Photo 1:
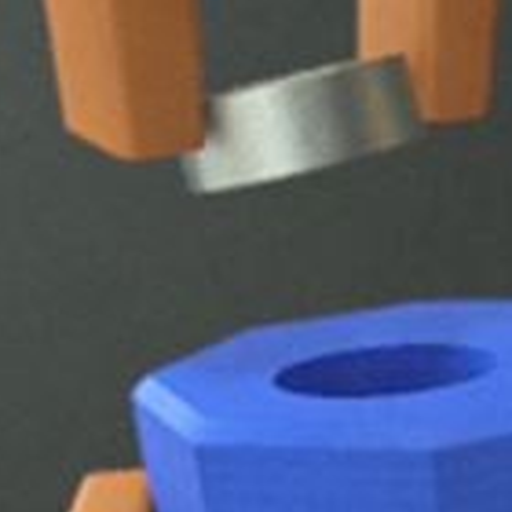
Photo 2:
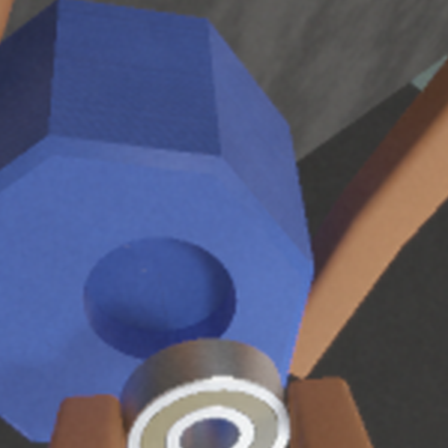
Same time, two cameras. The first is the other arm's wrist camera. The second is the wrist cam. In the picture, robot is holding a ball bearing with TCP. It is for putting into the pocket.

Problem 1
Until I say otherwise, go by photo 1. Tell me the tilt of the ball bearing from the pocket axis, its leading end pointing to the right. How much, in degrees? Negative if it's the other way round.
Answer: 9

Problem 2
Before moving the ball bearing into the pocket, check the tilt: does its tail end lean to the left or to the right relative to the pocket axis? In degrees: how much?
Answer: left, 9 deg

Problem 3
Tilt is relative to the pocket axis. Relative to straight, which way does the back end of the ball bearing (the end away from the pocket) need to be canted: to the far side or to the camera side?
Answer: Camera side

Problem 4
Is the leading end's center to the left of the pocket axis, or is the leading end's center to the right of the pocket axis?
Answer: left

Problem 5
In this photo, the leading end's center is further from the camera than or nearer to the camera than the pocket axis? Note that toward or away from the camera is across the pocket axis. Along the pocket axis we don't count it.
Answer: nearer

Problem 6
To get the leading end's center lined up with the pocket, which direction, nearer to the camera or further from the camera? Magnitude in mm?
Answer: further, 1.7 mm
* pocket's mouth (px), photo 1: [385, 369]
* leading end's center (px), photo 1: [309, 161]
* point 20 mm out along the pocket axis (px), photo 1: [363, 168]
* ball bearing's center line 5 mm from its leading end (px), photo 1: [294, 107]
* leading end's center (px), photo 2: [201, 397]
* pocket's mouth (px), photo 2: [160, 302]
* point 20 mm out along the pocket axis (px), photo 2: [163, 388]
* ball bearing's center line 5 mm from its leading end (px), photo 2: [206, 423]
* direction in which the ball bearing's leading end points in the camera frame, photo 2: [-0.21, -0.79, 0.58]
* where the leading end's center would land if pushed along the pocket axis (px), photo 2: [195, 305]
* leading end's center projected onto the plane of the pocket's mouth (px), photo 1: [337, 377]
